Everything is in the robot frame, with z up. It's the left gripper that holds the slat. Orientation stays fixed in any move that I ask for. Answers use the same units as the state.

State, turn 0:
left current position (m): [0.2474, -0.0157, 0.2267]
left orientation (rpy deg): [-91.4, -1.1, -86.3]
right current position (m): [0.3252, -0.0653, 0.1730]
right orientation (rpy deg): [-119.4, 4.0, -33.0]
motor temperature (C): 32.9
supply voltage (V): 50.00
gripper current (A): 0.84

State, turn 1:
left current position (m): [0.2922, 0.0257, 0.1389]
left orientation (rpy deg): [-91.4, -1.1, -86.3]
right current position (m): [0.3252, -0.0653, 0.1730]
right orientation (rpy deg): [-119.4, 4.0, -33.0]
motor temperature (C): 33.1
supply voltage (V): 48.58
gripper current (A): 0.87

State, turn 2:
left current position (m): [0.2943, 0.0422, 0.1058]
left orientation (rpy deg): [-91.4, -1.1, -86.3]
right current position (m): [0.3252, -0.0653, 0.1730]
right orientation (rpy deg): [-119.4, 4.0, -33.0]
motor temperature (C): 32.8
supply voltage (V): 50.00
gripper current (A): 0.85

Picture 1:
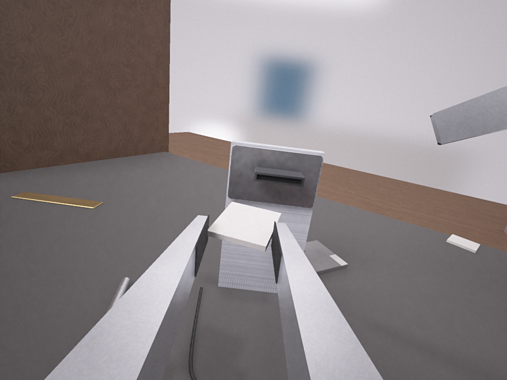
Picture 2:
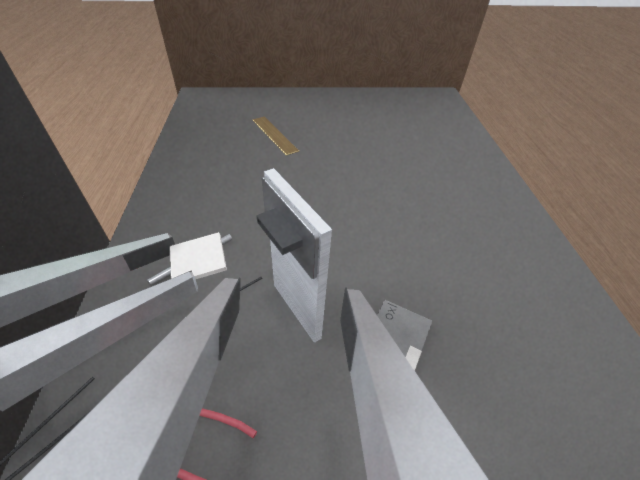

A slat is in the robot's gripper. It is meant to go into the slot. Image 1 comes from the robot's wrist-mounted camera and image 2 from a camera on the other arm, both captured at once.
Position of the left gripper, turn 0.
[0.2474, -0.0157, 0.2267]

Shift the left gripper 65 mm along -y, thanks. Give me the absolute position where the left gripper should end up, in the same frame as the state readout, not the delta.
[0.2943, -0.0228, 0.1058]
